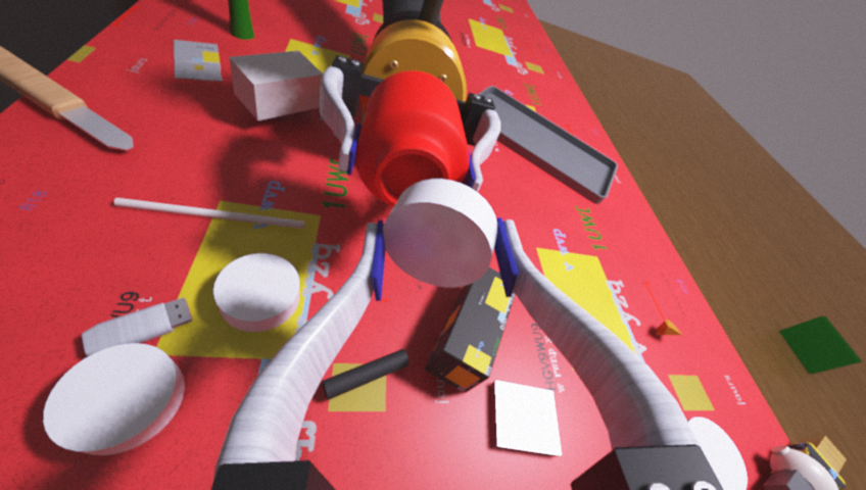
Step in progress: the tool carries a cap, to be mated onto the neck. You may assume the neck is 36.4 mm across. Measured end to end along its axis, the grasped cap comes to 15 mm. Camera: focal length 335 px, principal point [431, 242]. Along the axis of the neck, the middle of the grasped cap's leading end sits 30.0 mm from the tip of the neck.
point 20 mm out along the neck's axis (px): [412, 209]
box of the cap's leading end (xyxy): [395, 178, 497, 261]
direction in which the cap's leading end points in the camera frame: [0.27, -0.65, 0.71]
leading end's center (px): [444, 224]

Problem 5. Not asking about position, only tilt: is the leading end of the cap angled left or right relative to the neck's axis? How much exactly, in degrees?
right, 18 deg
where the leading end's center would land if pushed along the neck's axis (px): [440, 182]
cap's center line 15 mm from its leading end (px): [435, 248]
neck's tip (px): [412, 182]
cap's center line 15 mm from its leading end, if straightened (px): [447, 250]
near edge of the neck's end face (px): [409, 148]
